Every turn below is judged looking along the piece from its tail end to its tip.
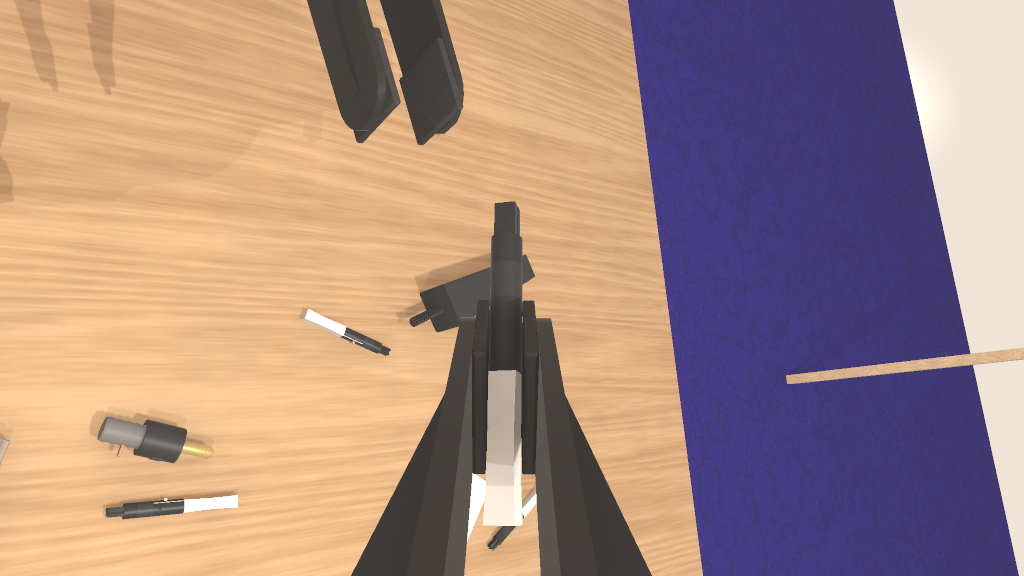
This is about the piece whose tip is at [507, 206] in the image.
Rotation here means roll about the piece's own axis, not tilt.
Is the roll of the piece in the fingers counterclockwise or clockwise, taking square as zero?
counterclockwise
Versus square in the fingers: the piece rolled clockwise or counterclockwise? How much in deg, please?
counterclockwise, 14°
